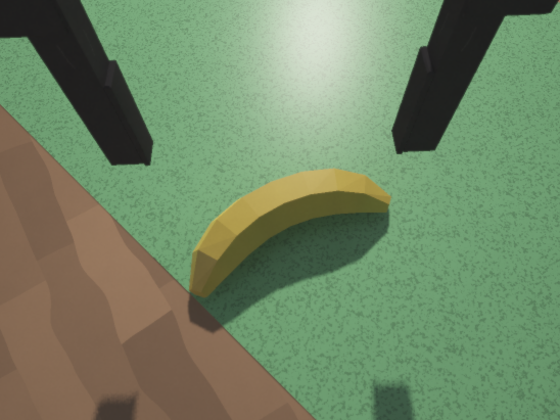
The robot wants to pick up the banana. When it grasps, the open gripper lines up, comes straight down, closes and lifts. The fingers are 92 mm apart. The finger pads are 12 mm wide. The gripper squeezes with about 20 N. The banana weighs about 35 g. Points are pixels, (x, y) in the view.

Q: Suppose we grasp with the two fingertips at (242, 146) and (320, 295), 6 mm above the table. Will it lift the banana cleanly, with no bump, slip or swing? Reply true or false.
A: true
